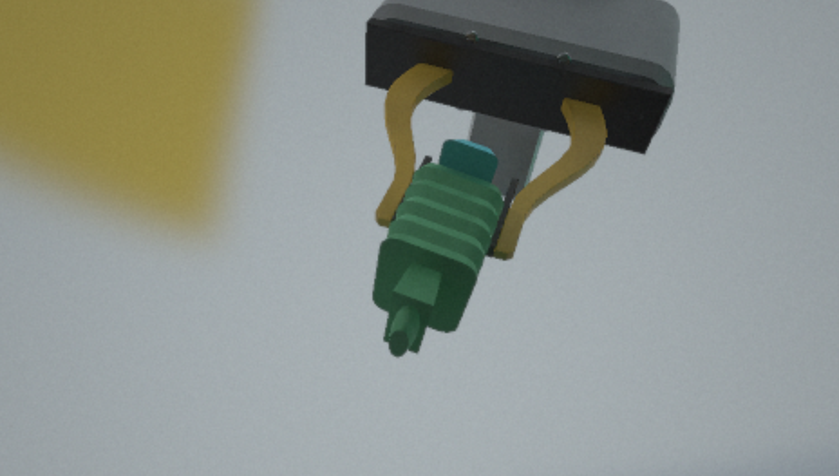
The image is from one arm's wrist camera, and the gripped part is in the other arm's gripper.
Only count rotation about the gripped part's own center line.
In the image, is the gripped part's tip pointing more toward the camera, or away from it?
toward

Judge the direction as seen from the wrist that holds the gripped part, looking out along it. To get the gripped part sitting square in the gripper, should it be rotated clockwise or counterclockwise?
clockwise
